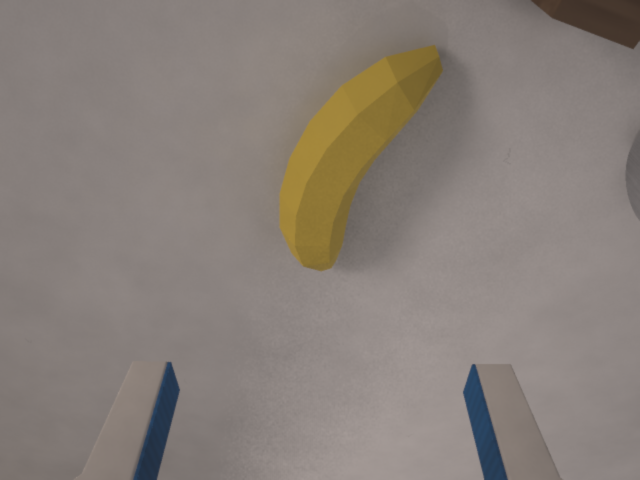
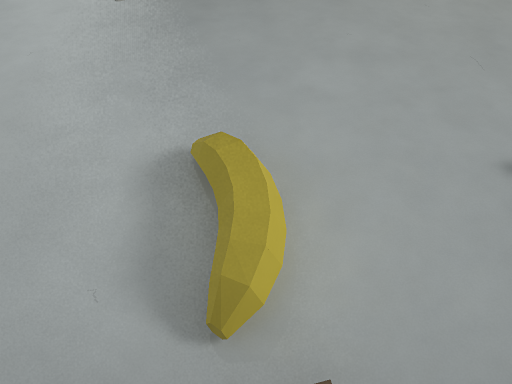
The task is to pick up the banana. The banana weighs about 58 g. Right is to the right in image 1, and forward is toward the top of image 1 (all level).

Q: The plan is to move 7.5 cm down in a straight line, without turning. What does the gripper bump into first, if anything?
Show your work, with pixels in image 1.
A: Path of the gripper's tip: [321, 377] to [322, 194]
Height above the table: 12.4 cm to 4.9 cm
Nothing is in the way.
Answer: Nothing
